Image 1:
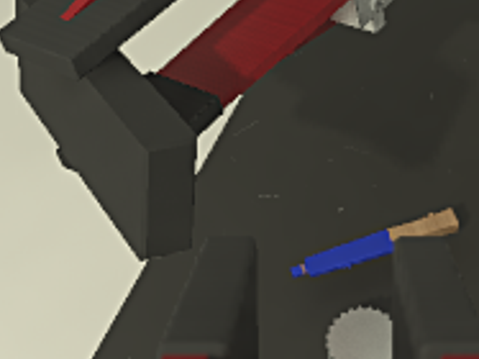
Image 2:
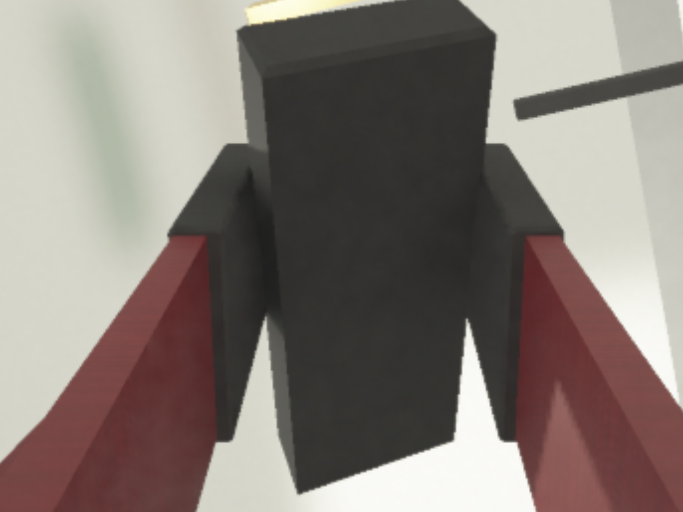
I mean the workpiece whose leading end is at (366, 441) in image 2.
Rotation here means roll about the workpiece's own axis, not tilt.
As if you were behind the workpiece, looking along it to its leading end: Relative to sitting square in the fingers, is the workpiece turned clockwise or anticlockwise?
anticlockwise
